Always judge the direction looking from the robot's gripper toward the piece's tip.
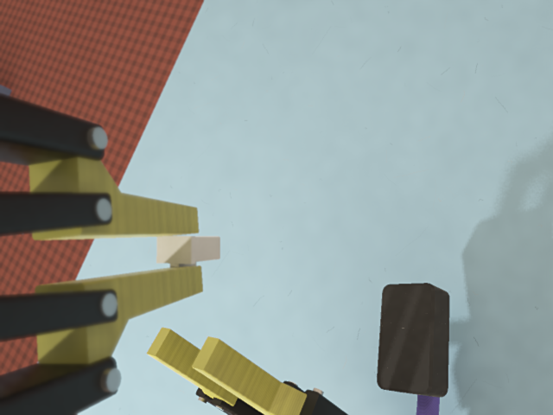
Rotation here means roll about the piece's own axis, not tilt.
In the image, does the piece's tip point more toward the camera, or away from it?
away
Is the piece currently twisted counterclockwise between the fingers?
no
